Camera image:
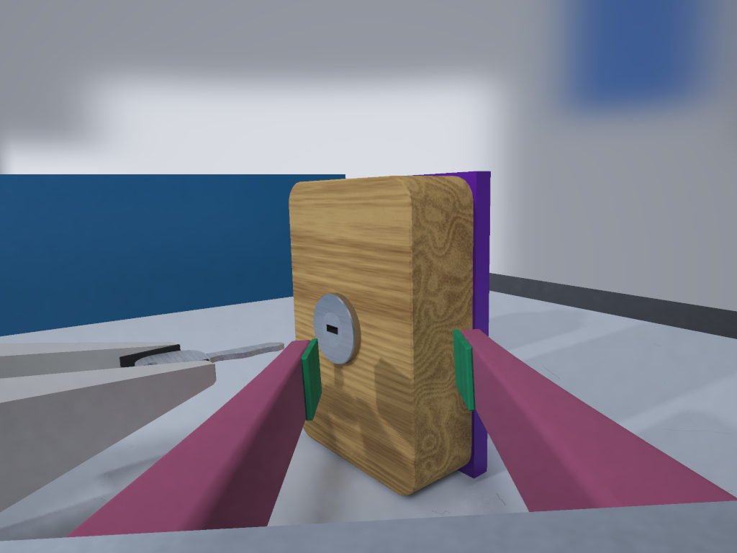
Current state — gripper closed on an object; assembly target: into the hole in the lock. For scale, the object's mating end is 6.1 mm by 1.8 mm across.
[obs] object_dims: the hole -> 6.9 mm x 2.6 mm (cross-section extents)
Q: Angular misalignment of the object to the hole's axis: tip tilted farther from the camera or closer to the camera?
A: closer
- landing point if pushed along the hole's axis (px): [327, 335]
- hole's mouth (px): [332, 329]
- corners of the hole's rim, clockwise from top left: [326, 324], [337, 327], [338, 334], [326, 331]
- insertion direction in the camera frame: [0.78, -0.12, 0.62]
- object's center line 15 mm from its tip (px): [239, 353]
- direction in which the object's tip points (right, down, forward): [0.83, -0.10, 0.54]
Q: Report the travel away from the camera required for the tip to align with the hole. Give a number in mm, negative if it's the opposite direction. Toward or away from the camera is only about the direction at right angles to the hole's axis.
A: -3.8
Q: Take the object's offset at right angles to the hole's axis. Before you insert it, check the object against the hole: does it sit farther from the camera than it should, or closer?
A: Farther
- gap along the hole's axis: 17.9 mm
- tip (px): [283, 345]
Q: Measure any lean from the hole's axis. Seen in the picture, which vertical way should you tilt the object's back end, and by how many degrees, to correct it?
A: Down, 2.4°
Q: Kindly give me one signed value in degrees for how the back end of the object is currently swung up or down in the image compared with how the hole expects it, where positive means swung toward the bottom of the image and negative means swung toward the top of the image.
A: -2.4°
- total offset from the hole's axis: 4.1 mm
